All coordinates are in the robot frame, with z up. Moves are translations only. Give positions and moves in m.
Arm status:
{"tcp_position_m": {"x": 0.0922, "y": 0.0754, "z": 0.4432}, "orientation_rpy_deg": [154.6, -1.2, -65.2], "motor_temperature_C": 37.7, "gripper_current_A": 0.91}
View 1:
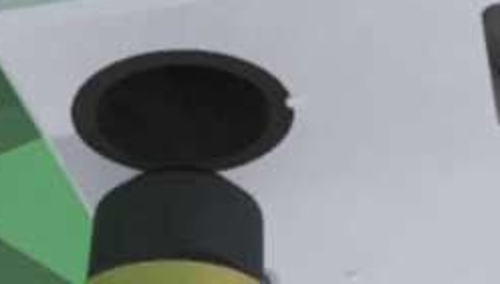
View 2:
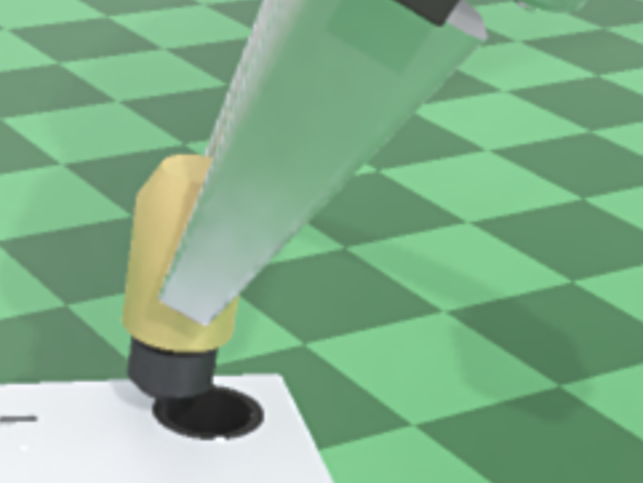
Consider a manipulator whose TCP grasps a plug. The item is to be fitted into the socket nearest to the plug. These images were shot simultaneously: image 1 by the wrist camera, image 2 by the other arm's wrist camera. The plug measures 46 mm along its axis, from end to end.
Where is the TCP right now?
{"x": 0.0922, "y": 0.0754, "z": 0.4432}
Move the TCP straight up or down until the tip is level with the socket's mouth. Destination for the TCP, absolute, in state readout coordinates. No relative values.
{"x": 0.0922, "y": 0.0754, "z": 0.4385}
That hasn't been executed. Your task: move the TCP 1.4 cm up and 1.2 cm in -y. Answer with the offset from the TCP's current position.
{"x": 0.0000, "y": -0.0120, "z": 0.0140}
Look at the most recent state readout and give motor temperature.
37.7 C
